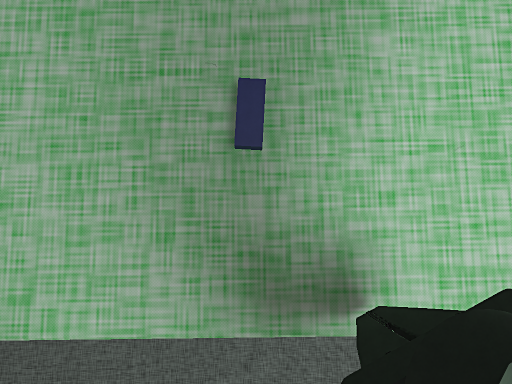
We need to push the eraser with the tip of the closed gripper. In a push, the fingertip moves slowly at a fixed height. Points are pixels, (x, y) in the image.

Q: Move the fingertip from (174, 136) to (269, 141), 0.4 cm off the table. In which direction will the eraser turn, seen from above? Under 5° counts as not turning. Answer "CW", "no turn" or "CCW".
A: CCW
